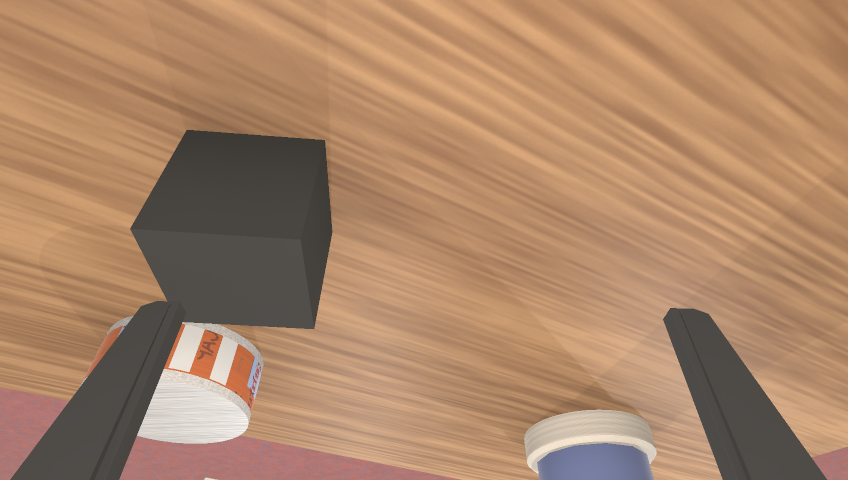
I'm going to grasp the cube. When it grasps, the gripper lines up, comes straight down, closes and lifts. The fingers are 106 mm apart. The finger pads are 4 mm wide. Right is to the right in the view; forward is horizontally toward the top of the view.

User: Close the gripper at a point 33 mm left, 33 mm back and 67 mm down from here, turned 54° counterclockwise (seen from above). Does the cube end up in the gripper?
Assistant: No.
